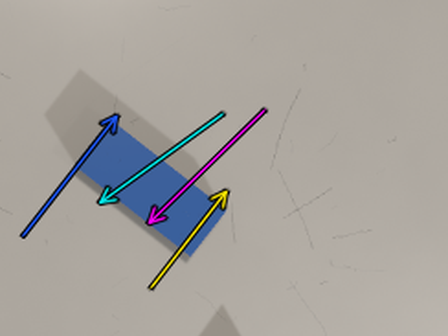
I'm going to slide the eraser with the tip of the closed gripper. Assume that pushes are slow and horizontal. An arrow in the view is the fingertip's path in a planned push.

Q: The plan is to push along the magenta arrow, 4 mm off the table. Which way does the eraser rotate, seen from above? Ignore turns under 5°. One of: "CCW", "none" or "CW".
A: CW
